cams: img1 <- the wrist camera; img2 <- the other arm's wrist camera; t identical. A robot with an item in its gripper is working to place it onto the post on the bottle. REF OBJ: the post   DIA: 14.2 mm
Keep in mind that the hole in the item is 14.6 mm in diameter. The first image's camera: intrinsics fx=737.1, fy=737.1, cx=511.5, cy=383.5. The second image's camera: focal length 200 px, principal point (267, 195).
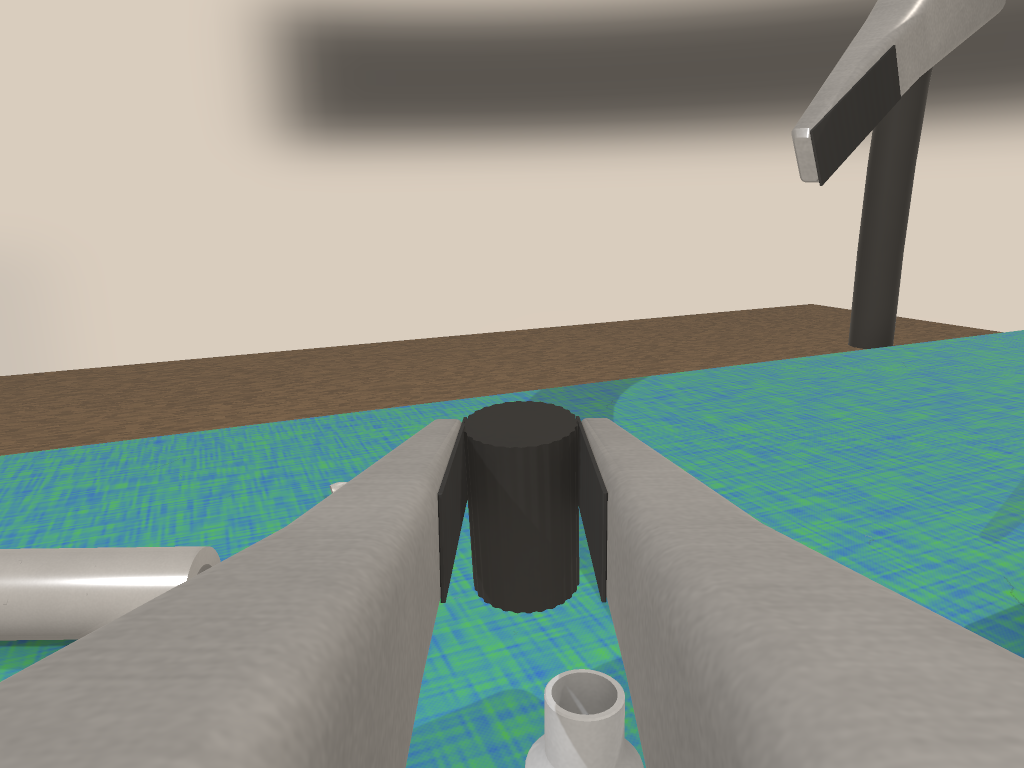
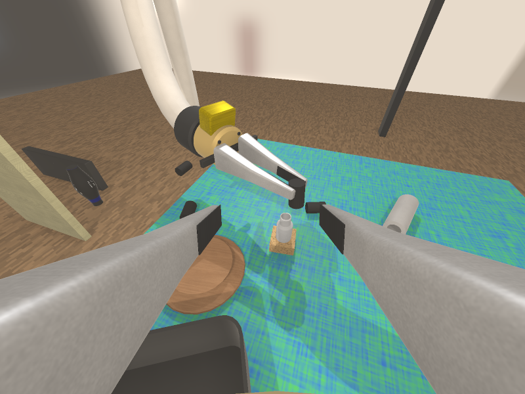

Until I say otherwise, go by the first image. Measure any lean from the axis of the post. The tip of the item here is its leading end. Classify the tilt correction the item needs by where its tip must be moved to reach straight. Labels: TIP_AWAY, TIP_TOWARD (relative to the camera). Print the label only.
TIP_TOWARD

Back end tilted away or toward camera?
toward

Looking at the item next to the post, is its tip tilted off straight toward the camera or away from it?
Its tip is tilted off away from the camera.

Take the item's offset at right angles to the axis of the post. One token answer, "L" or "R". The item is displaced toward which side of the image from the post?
L

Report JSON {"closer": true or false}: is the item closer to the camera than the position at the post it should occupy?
{"closer": false}

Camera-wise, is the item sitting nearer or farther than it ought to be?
farther

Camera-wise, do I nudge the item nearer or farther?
nearer
